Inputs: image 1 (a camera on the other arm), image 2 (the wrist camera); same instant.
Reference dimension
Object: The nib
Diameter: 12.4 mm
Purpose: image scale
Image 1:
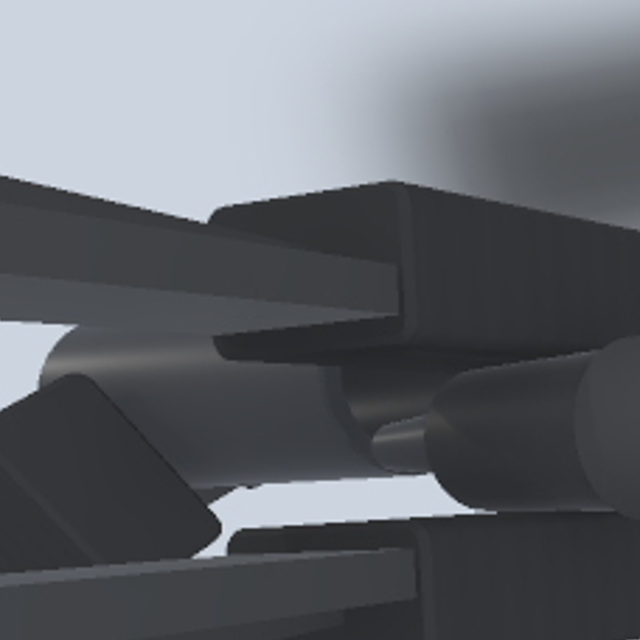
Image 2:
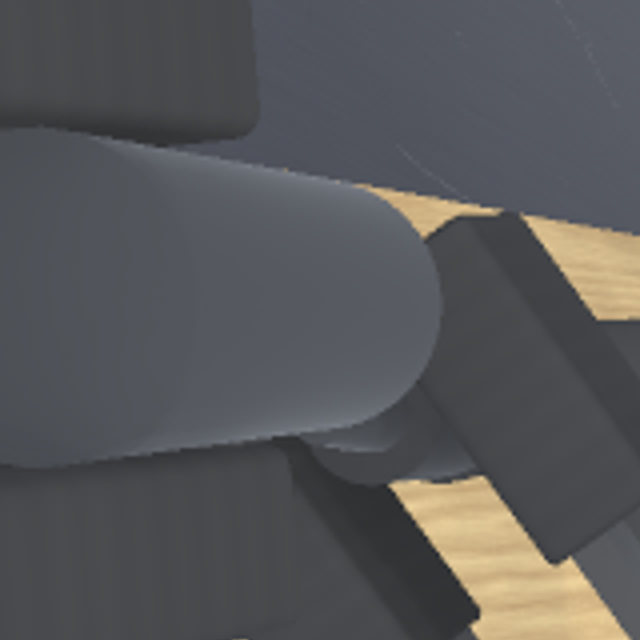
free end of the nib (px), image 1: x=391, y=447
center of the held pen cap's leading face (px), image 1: x=412, y=376
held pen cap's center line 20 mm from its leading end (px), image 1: x=259, y=390
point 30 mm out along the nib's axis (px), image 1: x=159, y=464
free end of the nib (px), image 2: x=318, y=420
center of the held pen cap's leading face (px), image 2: x=321, y=304
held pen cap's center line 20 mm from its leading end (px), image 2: x=194, y=301
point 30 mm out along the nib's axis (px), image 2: x=117, y=447
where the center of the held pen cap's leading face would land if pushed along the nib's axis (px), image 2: x=342, y=304
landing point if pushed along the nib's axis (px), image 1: x=444, y=372

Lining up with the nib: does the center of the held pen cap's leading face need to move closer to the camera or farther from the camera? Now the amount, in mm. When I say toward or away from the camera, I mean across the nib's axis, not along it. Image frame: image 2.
2.4 mm farther

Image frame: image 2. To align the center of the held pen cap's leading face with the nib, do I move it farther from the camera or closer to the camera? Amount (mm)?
2.4 mm farther
